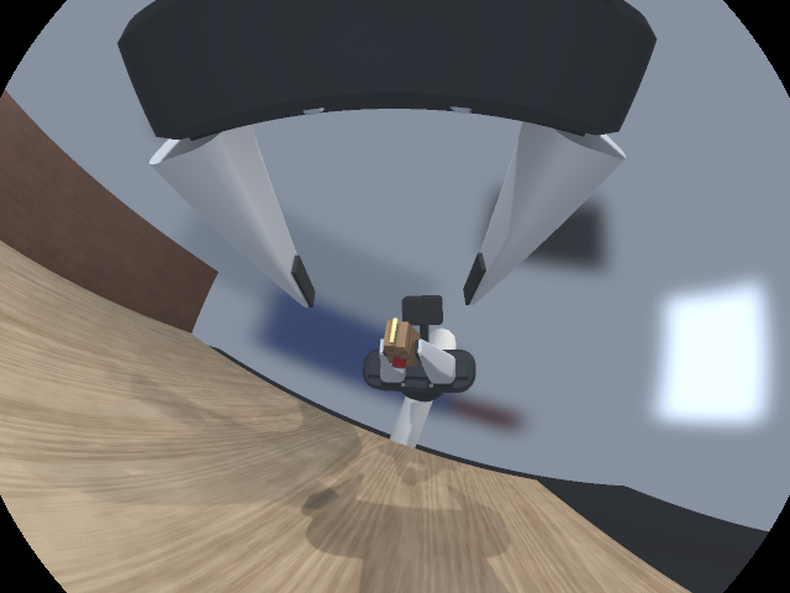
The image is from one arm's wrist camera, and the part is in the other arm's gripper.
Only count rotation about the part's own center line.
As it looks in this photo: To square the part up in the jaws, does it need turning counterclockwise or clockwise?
counterclockwise
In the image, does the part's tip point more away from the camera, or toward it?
toward
